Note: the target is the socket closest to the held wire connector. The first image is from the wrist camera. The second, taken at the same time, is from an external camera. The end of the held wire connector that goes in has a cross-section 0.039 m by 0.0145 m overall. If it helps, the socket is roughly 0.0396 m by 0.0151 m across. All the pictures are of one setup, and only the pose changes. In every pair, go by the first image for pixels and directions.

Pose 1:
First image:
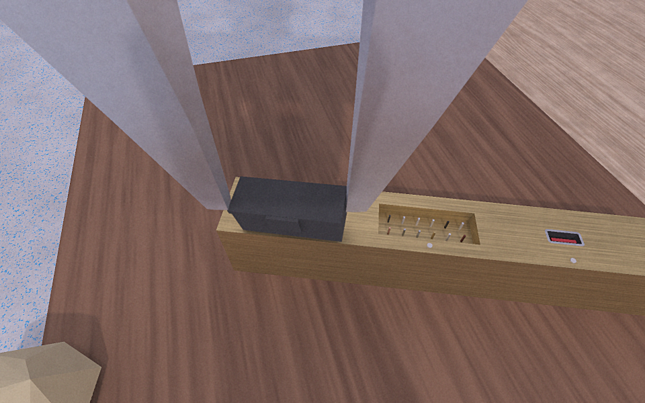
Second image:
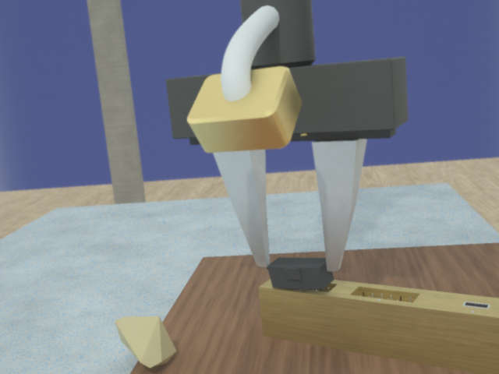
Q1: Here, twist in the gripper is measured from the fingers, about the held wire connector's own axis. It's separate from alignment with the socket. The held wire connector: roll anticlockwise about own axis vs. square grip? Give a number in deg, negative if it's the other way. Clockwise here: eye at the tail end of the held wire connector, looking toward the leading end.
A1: -10

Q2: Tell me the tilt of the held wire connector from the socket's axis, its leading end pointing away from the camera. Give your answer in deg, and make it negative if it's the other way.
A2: 4

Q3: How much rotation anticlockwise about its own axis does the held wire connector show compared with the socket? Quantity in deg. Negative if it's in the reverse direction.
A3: -5

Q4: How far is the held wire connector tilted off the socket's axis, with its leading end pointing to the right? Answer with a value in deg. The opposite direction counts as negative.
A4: 8

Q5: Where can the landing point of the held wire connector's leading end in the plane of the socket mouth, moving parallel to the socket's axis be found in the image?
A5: [296, 223]

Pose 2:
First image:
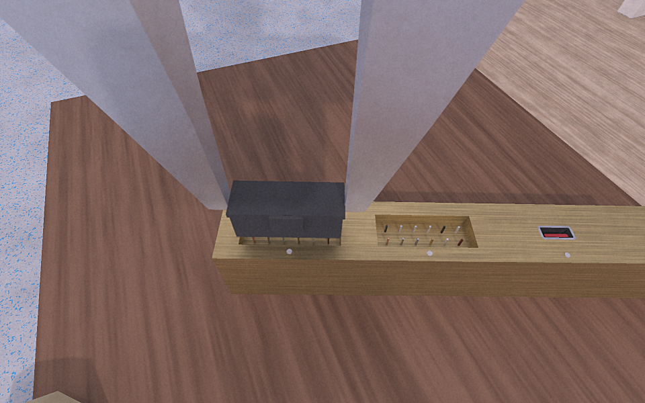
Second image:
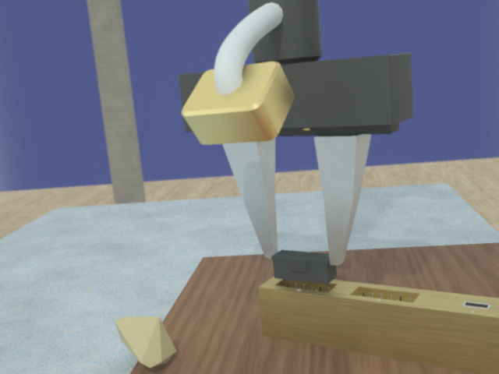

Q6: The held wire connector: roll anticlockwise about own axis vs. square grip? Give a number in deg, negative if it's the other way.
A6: 0

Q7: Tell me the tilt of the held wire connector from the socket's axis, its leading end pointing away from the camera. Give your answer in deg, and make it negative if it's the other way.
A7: 0

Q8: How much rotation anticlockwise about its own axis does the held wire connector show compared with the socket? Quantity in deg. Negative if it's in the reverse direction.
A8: 0

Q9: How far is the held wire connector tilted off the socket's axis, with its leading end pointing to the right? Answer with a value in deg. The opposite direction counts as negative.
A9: 0

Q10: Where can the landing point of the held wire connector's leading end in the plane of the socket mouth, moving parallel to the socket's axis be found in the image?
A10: [291, 228]

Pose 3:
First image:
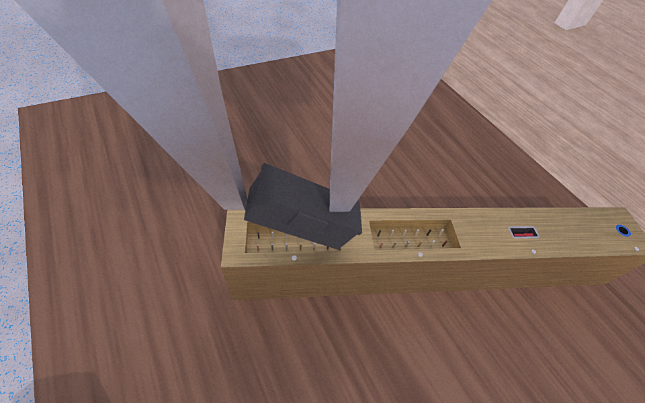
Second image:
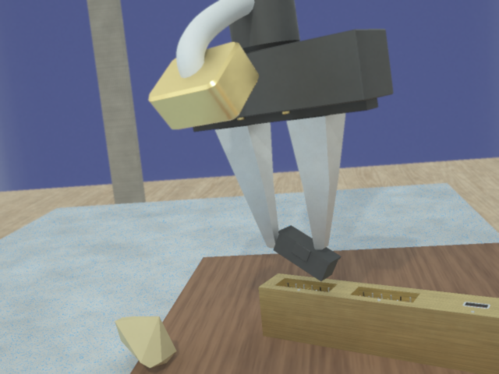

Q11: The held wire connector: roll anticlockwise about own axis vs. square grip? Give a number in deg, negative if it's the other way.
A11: 1

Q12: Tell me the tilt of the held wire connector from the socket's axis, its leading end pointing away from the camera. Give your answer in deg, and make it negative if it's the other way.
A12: -1

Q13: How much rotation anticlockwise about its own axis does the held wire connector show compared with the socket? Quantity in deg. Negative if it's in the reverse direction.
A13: -5

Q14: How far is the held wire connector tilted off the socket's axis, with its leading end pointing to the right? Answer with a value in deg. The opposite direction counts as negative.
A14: -26

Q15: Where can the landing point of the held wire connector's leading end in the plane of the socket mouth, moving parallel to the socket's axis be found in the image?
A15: [293, 241]

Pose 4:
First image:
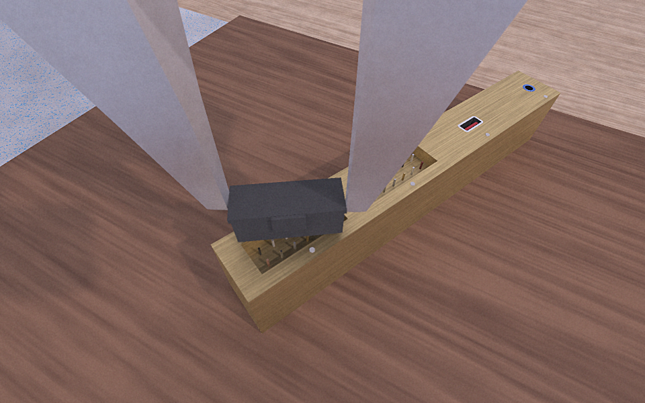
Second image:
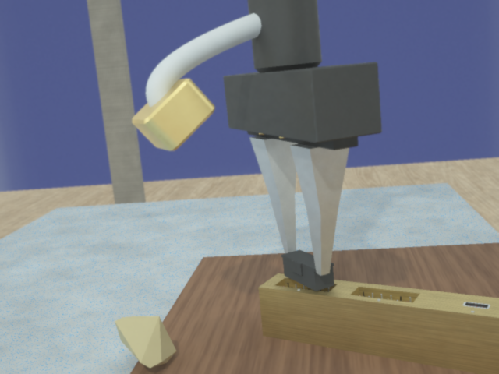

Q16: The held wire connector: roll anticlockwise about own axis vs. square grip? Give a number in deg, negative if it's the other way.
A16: 7

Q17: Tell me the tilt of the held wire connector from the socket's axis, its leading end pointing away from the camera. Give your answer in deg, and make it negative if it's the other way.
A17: 1

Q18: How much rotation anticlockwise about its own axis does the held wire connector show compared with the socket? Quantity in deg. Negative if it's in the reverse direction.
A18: -31

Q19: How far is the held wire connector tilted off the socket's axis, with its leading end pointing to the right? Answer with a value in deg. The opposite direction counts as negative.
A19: 0

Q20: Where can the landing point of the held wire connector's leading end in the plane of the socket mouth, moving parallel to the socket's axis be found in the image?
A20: [290, 223]

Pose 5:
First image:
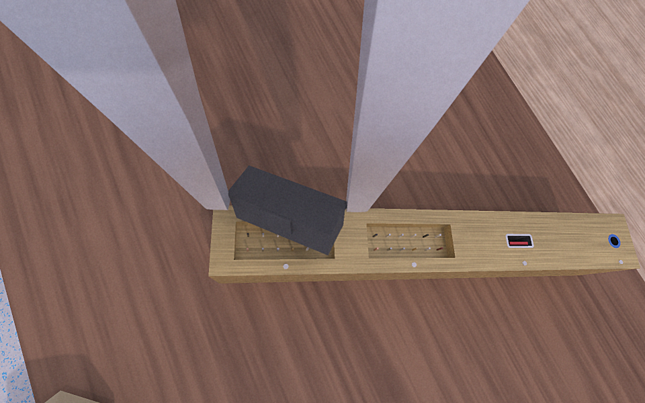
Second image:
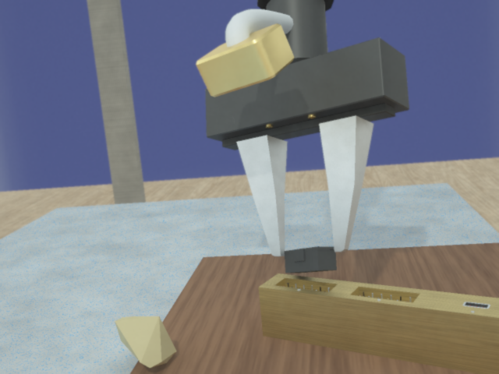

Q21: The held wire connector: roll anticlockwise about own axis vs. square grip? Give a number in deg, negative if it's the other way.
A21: -24

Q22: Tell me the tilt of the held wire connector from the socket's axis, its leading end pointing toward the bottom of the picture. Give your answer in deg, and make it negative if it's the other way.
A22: 19

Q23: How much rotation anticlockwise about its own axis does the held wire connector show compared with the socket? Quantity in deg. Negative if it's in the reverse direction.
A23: -28

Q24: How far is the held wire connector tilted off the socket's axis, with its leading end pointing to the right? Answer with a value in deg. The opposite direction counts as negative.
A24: 9

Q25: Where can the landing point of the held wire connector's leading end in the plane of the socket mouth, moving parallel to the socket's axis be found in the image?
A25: [288, 226]
